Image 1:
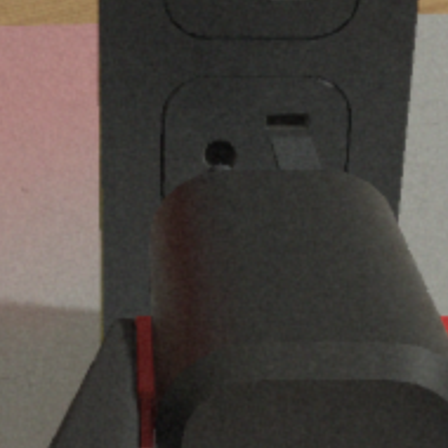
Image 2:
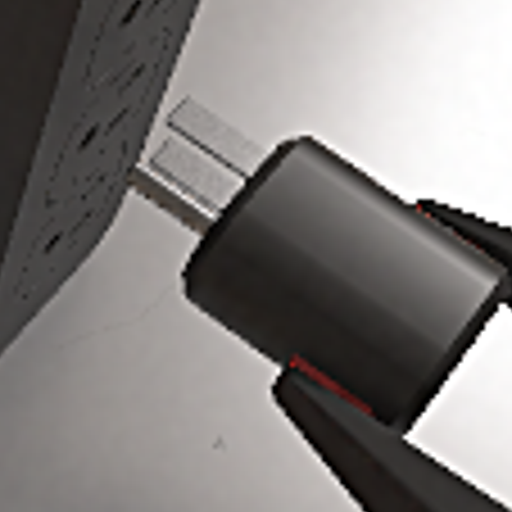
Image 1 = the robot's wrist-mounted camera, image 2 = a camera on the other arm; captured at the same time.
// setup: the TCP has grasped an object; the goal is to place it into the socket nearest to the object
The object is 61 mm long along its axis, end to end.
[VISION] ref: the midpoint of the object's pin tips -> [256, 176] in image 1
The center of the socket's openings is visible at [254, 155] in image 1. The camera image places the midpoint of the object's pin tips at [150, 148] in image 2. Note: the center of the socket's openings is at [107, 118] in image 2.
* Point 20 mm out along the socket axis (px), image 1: [269, 217]
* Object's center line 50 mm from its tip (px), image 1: [305, 384]
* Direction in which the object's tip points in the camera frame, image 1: [0.00, -0.32, 0.95]
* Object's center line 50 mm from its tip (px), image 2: [401, 324]
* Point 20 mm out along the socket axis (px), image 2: [203, 185]
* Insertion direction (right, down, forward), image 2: [-0.77, -0.57, 0.30]
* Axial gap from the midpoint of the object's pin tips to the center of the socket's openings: 9.3 mm
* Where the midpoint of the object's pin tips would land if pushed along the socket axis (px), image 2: [105, 117]
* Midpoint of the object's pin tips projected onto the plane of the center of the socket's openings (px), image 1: [250, 149]
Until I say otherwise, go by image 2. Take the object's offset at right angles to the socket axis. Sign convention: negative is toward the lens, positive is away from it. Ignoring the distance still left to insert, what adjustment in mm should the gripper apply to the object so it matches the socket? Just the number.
1.4
